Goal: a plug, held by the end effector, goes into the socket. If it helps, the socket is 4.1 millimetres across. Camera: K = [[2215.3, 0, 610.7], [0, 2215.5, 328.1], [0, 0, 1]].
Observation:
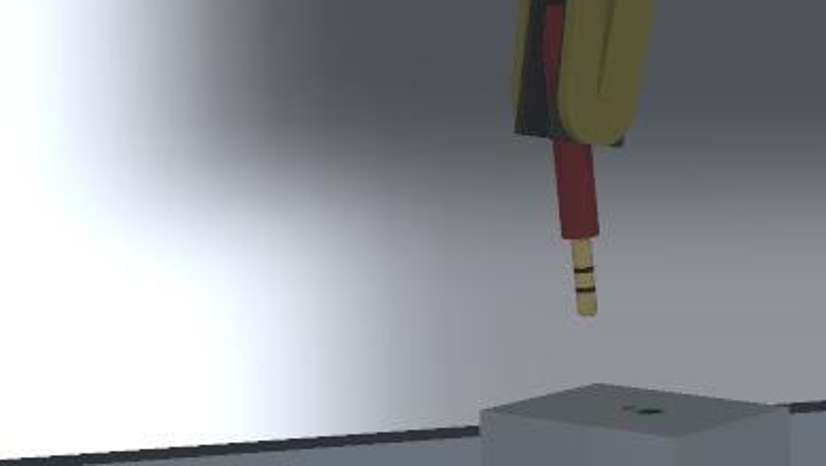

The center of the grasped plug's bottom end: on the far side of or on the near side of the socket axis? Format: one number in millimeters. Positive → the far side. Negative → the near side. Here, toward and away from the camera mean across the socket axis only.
-2.4

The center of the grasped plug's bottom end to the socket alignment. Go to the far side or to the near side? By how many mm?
Far side, 2.4 mm

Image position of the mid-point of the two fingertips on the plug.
(568, 140)

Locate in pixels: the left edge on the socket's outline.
(638, 411)

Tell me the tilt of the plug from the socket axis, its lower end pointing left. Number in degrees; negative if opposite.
-4

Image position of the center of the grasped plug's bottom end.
(587, 315)

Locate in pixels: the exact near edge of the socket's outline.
(650, 413)

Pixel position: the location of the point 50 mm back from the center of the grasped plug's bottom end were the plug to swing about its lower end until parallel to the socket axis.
(582, 25)

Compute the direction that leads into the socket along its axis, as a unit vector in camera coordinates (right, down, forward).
[0.02, 0.99, 0.15]

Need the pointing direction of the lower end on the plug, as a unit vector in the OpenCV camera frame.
[0.09, 0.98, 0.19]

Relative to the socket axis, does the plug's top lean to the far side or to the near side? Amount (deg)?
Near side, 2°

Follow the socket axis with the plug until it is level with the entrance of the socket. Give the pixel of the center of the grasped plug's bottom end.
(589, 415)

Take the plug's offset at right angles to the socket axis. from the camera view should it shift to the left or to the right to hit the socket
to the right

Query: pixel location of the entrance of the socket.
(649, 411)
